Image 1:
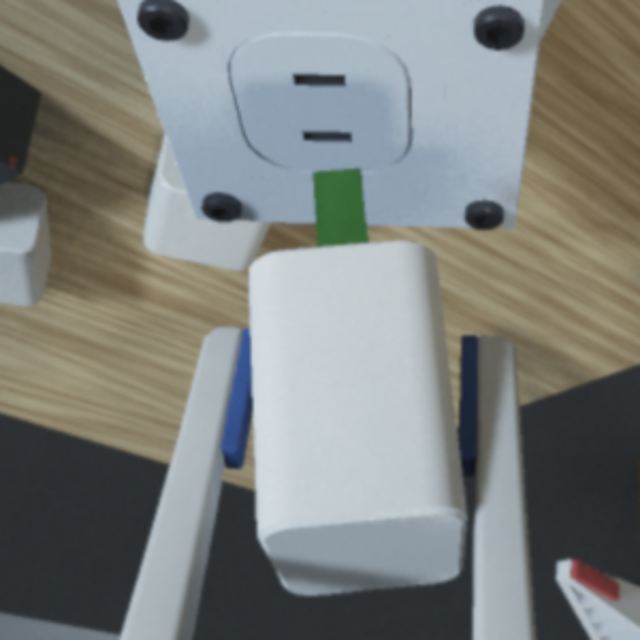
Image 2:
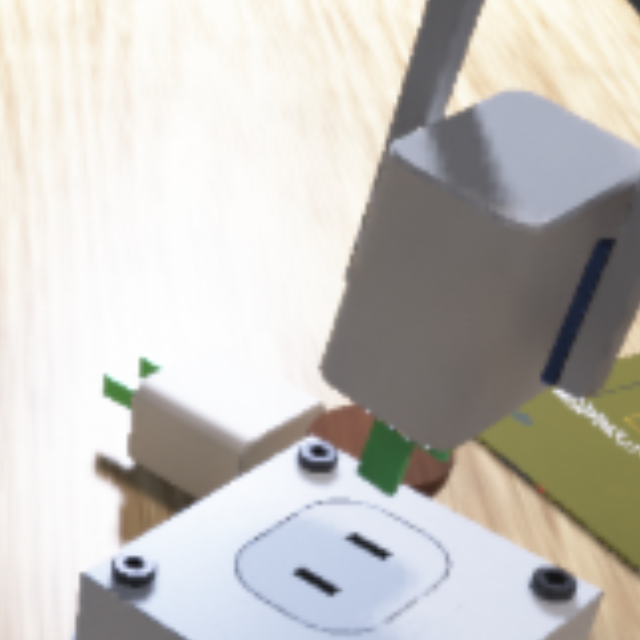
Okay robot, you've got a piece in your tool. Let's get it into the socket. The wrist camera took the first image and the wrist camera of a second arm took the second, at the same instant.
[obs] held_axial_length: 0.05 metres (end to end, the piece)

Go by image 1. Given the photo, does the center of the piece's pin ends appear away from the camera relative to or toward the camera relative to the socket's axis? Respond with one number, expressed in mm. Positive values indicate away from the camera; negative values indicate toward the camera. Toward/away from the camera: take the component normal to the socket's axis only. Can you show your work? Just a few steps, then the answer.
Image 1: tip at [341, 198], socket at [323, 109]
Image 2: tip at [401, 467], socket at [342, 563]
Let g be the gap along the axis, d the offset away from image 1's camera, and s the offset to the right in image 1
s ≈ 3.5 mm
In image 1 it looks 11.4 mm out along the axis: 0.79 g + 0.61 d - 0.01 s = 11.4
In image 2 it looks 14.8 mm out along the axis: 0.8 g - 0.47 d - 0.36 s = 14.8
Solving: g = 17.7 mm, d = -4.1 mm
Answer: -4.1
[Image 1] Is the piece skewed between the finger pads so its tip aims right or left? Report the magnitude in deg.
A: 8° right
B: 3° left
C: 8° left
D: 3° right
C
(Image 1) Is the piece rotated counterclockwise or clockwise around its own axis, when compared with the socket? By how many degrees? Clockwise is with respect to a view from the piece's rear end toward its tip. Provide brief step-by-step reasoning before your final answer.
Across its tip, its midline runs from [317, 200] to [364, 196]
Matched to the socket, that would run from [317, 200] to [364, 197]
So it's rolled about 0°
Answer: 0°
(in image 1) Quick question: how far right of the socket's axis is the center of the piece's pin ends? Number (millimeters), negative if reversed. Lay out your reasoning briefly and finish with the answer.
Tip at [341, 198], socket at [323, 109]
Gap along the axis ≈ 17.6 mm
Pushed straight in, it lands at [349, 94]
Its miss has a component of 24.7 px right
Scale that way ≈ 7.05 px/mm
Offset = 24.7 / 7.05 = 3.5 mm
Answer: +3.5
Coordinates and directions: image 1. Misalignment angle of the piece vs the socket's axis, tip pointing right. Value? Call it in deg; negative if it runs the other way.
-8
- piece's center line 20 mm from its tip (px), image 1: [351, 330]
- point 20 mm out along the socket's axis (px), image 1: [312, 227]
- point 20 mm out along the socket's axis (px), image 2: [366, 450]
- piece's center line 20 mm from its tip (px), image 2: [446, 353]
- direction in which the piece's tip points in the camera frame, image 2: [-0.13, 0.69, 0.71]
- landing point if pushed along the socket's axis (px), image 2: [379, 566]
